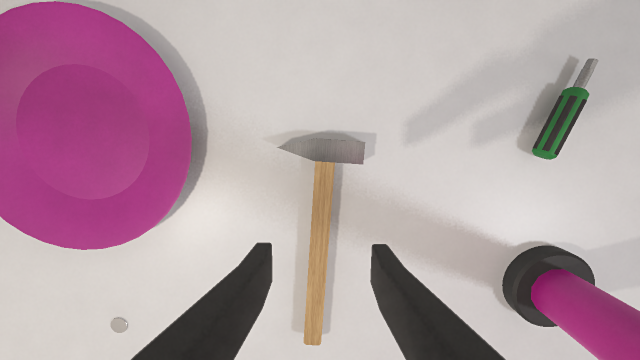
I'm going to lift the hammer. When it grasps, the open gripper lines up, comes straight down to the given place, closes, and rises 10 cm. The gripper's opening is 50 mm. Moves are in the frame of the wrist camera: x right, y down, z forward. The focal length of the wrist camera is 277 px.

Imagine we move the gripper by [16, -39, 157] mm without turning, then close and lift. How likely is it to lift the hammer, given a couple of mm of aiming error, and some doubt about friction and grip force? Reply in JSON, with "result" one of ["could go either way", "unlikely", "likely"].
{"result": "could go either way"}
